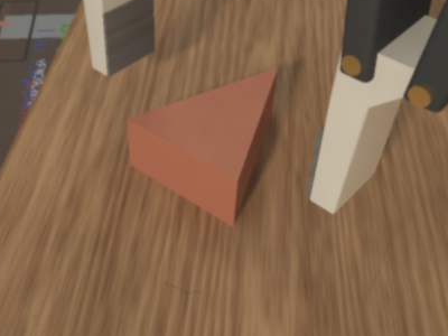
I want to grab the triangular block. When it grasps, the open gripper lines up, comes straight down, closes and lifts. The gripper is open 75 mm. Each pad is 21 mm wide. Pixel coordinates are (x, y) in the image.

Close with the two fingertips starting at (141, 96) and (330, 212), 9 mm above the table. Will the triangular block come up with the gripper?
Yes
